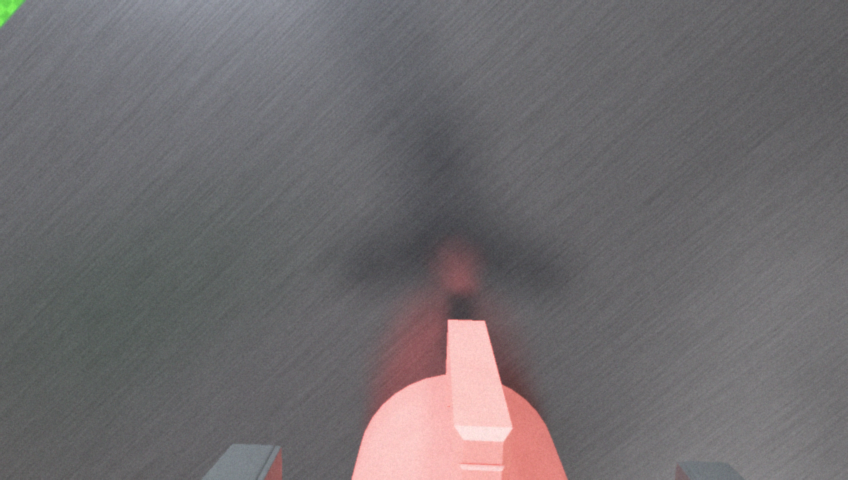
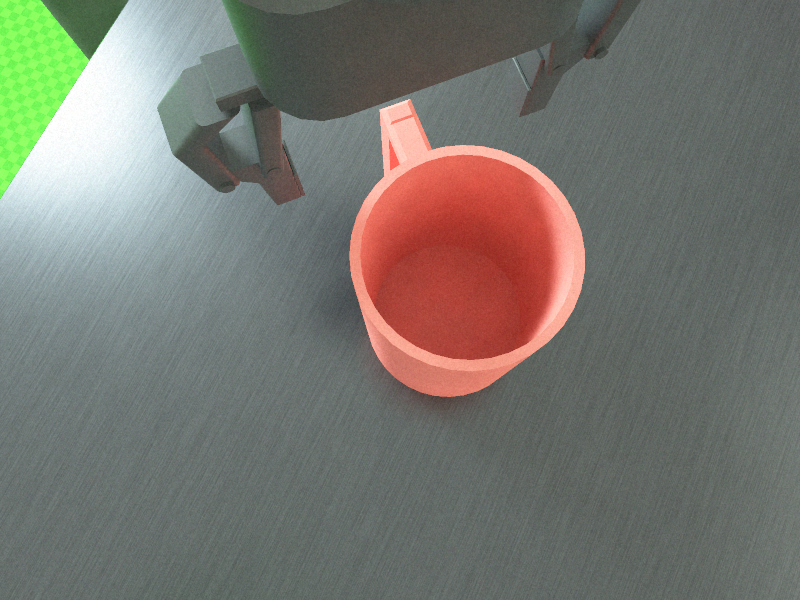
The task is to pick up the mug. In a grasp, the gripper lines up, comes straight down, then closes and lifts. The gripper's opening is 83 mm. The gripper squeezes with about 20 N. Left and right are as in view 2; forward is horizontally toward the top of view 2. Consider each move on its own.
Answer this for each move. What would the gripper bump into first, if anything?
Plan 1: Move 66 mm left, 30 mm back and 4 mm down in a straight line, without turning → The mug
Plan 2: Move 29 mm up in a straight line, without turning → Nothing
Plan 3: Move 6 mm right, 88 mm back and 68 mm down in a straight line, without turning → The mug
